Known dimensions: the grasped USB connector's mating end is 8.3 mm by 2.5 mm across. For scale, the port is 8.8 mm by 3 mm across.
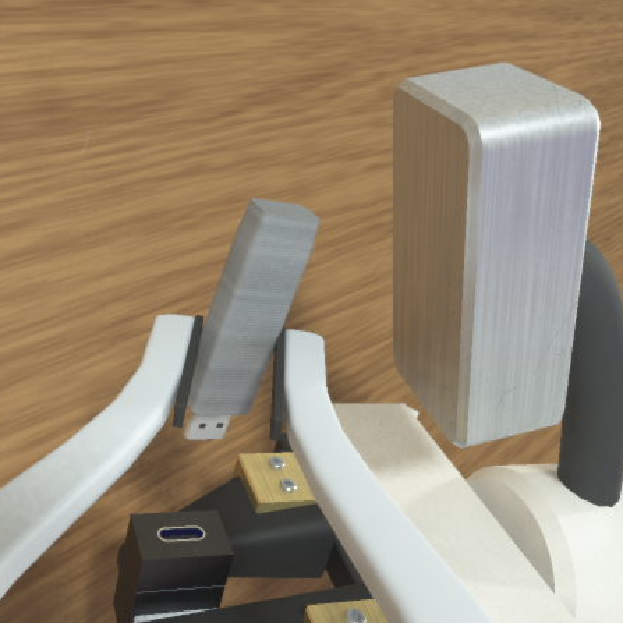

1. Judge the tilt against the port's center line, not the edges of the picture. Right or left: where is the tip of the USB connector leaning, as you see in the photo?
left

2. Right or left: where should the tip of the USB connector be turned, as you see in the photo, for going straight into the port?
right

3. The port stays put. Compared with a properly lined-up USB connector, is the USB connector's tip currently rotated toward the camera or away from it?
The tip is rotated 2° toward the camera.

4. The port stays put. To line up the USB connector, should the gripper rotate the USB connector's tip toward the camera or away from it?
Rotate the tip 2° away from the camera.

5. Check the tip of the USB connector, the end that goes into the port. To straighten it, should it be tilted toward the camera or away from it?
Away from it

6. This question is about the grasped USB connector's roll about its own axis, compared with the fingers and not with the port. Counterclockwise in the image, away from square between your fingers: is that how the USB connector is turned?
Yes

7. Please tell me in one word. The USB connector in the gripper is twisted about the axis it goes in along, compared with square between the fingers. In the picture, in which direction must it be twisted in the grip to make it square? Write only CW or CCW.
CW

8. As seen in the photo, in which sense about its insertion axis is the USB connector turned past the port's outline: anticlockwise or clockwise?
anticlockwise

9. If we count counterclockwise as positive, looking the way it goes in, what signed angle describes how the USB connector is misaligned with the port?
10°

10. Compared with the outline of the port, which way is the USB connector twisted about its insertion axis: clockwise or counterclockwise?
It's twisted counterclockwise.
